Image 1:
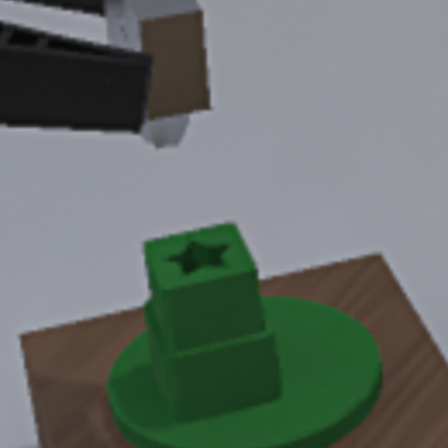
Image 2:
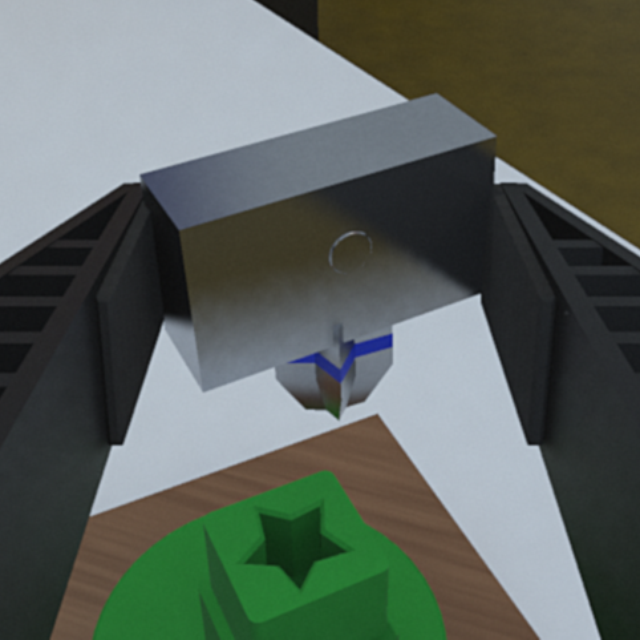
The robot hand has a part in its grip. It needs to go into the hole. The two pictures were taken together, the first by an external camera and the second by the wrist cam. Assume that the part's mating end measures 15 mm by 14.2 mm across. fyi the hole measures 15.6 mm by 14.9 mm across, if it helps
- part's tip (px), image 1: [164, 141]
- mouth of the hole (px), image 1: [198, 255]
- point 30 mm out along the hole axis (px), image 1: [181, 134]
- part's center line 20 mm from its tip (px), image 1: [156, 55]
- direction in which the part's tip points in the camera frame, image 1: [0.08, 0.91, 0.40]
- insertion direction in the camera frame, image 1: [0.13, 0.90, 0.42]
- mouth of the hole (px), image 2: [293, 541]
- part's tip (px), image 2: [333, 399]
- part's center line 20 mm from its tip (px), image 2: [327, 276]
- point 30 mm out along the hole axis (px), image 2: [287, 397]
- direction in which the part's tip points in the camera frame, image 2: [0.05, 0.83, 0.55]
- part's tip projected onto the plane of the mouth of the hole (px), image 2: [335, 552]
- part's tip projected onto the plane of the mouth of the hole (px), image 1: [183, 270]

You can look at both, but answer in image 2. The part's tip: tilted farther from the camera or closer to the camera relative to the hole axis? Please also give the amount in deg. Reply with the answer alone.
2° closer

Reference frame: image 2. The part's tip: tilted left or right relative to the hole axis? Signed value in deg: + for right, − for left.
+2

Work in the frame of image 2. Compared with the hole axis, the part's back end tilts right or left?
left

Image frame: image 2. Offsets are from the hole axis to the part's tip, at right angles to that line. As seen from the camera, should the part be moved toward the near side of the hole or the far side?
far

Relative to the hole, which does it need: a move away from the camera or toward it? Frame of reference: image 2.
away

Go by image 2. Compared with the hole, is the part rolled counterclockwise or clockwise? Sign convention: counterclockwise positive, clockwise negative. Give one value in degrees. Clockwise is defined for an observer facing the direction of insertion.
+1

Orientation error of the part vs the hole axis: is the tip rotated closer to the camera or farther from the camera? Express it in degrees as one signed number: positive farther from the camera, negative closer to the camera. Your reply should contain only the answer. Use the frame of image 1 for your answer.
-1
